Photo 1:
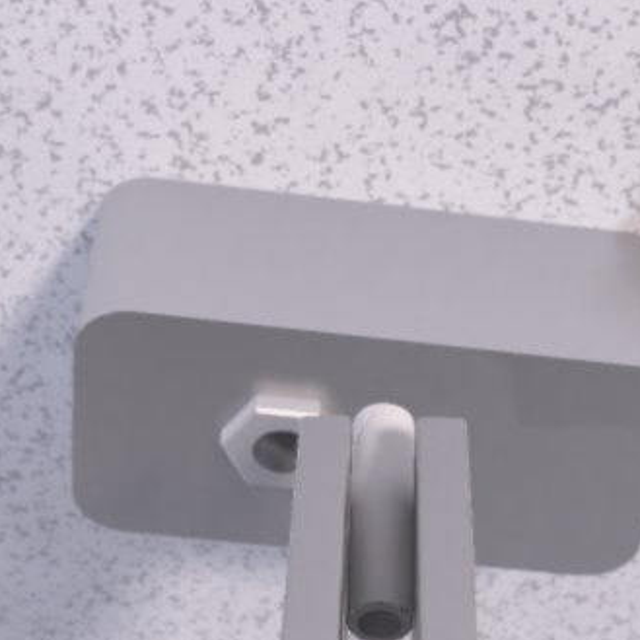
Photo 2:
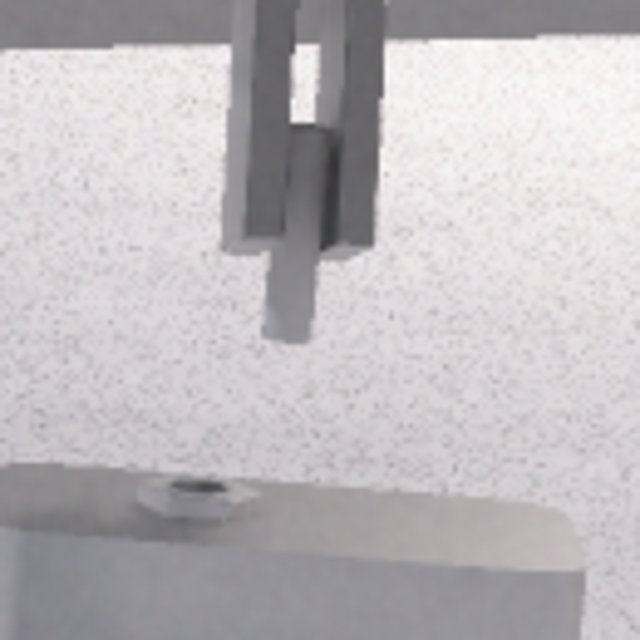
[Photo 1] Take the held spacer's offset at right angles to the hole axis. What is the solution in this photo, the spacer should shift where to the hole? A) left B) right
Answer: A
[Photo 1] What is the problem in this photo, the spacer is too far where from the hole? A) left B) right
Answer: B
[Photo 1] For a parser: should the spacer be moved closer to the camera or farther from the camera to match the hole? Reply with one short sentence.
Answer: It should be moved farther from the camera.
